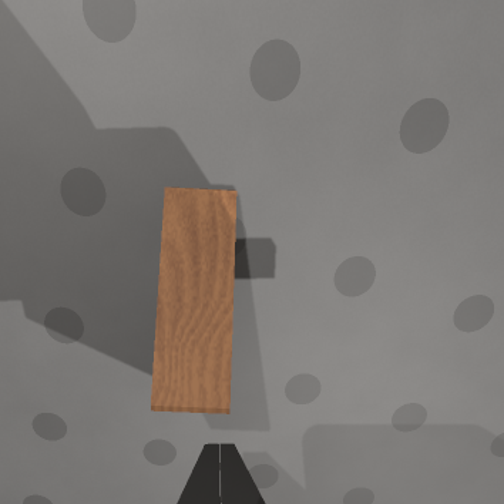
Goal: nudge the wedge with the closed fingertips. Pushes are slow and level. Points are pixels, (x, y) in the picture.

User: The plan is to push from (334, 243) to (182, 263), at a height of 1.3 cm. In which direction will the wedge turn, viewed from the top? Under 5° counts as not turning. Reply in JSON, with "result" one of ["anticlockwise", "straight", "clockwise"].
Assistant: {"result": "anticlockwise"}
